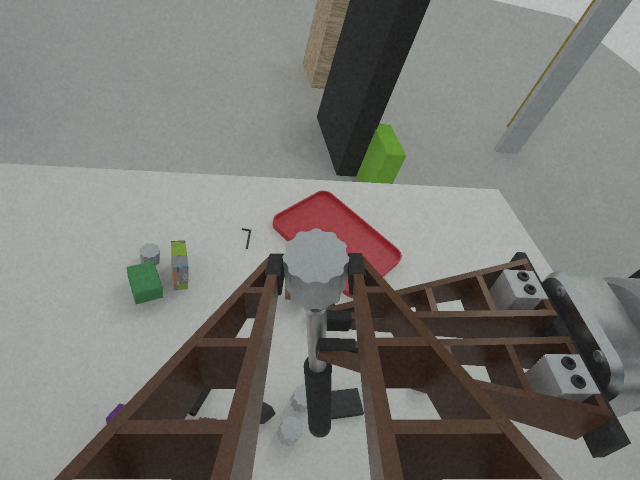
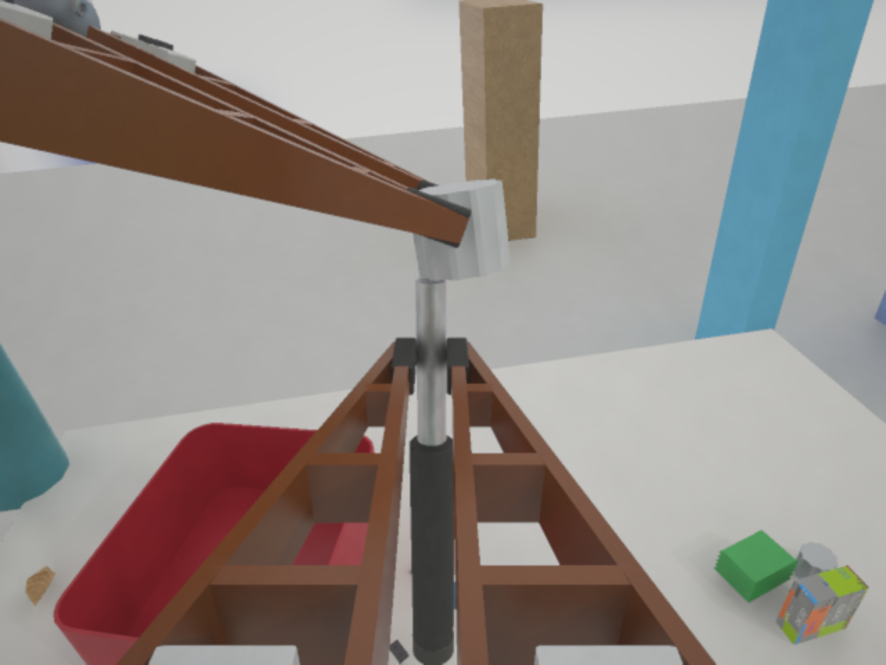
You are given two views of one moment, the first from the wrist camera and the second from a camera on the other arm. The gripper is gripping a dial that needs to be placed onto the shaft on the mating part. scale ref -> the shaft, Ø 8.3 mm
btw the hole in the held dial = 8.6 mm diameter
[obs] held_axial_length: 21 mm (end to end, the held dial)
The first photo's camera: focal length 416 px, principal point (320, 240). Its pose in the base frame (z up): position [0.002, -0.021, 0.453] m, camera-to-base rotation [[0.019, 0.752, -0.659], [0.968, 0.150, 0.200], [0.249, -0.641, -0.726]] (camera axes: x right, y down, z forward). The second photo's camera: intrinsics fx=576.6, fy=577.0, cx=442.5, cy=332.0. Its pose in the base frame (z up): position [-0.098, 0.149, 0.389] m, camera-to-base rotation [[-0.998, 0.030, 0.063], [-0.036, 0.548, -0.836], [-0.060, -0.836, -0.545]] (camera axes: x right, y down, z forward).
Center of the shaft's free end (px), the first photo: (315, 305)
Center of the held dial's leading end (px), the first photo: (315, 283)
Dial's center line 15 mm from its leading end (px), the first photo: (315, 263)
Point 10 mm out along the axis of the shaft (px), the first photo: (315, 290)
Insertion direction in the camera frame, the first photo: [0.01, 0.69, 0.72]
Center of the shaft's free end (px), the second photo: (430, 276)
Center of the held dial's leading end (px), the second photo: (464, 268)
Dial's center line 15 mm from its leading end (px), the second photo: (457, 210)
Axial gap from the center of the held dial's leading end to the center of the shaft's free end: 2.4 mm
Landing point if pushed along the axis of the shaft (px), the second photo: (464, 277)
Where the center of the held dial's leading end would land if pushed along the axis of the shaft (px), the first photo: (315, 287)

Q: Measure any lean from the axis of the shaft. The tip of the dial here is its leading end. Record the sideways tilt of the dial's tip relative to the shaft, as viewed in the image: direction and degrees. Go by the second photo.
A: Right, 8°

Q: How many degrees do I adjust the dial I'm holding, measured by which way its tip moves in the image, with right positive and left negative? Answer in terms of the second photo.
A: -8°

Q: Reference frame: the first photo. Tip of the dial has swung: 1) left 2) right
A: 1
